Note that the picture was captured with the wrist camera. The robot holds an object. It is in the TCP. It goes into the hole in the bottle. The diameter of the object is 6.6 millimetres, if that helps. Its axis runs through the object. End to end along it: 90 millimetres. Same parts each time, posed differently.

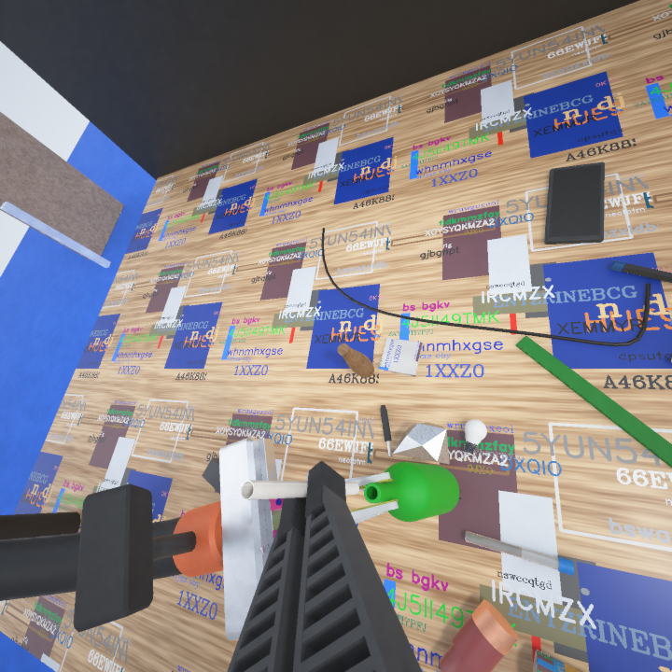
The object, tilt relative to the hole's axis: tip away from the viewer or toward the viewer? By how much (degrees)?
Away, 4°
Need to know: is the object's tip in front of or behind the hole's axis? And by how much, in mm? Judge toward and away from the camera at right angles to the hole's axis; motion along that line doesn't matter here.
In front, 3.2 mm
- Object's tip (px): (354, 488)
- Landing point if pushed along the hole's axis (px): (375, 487)

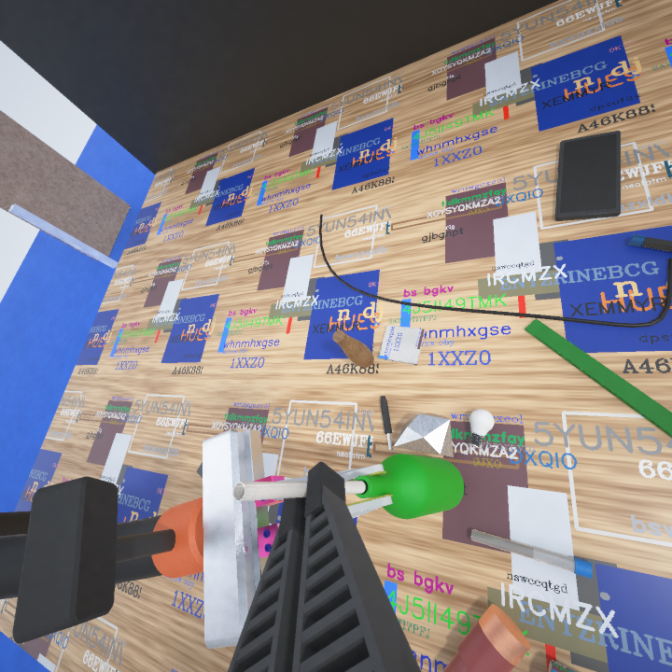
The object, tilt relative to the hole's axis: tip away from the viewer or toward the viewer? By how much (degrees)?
0°
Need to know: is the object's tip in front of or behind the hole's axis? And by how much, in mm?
0.0 mm
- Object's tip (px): (360, 486)
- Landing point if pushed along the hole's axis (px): (361, 486)

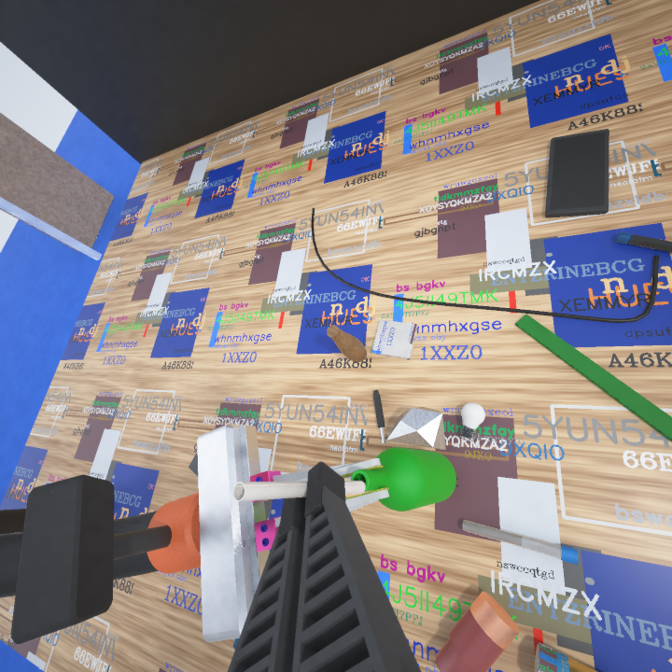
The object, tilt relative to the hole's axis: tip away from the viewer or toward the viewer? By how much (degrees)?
Toward, 2°
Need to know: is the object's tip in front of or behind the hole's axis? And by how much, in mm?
In front, 1.3 mm
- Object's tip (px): (360, 486)
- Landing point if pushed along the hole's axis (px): (362, 486)
